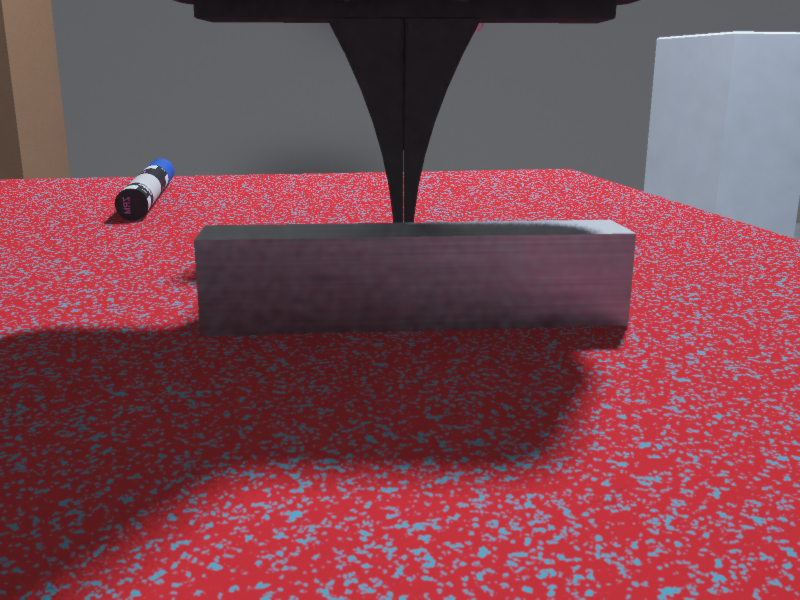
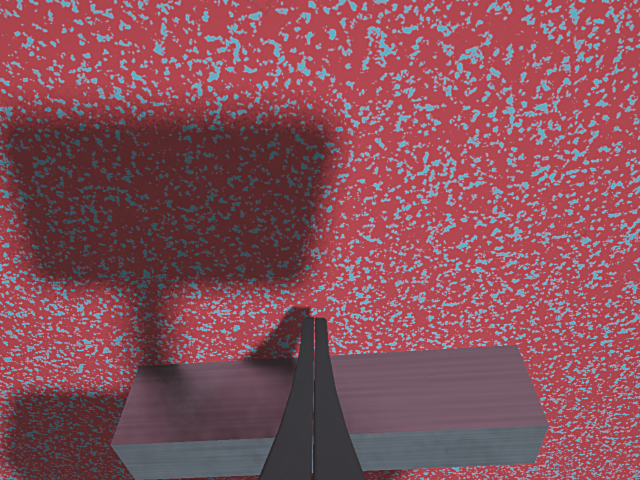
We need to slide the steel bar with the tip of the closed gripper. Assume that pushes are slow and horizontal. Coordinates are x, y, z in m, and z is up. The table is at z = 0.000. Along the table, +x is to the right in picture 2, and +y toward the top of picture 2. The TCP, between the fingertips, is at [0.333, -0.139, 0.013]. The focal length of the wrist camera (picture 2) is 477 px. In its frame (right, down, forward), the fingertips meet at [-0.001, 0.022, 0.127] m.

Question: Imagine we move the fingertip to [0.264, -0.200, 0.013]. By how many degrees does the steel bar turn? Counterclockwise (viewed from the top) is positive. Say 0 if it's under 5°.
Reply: 14
